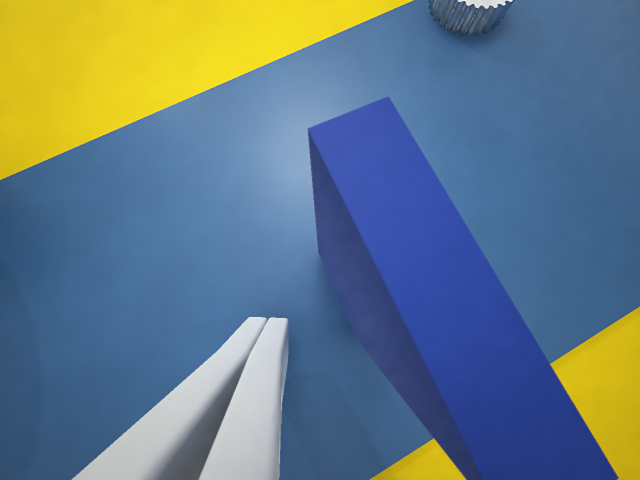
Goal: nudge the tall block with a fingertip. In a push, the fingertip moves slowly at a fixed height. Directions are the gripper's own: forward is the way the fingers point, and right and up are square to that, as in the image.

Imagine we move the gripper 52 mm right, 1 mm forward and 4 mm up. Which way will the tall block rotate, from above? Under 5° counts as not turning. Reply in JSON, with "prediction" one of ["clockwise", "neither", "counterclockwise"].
{"prediction": "counterclockwise"}
